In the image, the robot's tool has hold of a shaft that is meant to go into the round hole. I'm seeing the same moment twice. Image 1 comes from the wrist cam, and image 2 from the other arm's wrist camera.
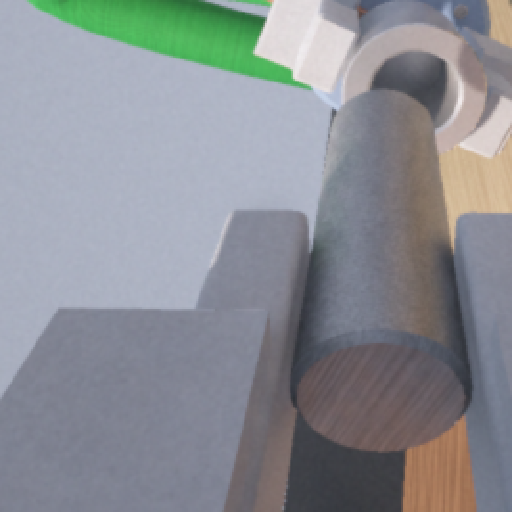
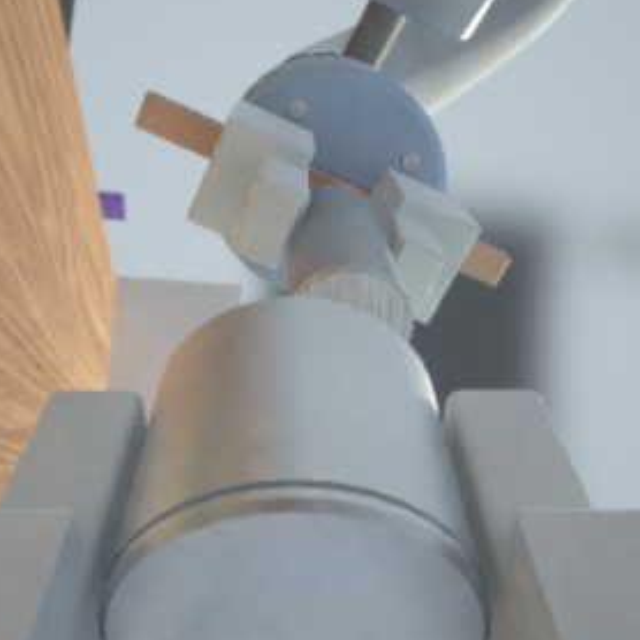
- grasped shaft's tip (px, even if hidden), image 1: x=382, y=133
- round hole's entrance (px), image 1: x=415, y=95
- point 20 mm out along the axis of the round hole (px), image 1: x=426, y=128
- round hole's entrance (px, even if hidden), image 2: x=294, y=412
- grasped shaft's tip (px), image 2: x=350, y=326
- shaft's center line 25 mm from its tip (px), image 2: x=341, y=271
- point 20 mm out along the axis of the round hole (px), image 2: x=294, y=325
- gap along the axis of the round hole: 24.2 mm
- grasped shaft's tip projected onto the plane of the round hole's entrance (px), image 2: x=363, y=430
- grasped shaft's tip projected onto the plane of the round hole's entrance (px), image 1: x=376, y=92
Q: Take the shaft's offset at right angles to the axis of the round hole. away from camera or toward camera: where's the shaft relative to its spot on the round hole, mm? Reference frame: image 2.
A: away from camera, 3.6 mm
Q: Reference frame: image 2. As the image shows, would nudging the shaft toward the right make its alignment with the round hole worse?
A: Yes
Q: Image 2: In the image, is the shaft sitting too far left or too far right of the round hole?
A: Right
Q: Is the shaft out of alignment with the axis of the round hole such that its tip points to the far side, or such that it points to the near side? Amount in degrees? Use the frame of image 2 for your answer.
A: 9° to the near side
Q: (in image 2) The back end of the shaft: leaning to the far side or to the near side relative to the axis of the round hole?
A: far side
